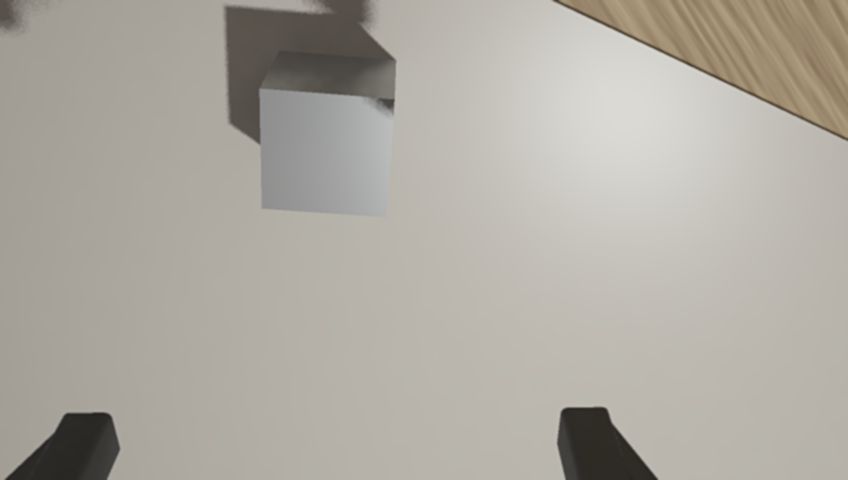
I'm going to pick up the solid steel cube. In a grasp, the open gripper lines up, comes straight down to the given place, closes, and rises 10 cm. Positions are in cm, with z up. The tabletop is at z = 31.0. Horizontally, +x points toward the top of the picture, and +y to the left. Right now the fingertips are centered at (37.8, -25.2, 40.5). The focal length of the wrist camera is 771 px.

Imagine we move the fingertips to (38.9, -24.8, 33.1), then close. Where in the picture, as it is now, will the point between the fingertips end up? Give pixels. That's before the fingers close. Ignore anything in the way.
(341, 150)

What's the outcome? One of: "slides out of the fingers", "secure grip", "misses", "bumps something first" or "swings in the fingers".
secure grip
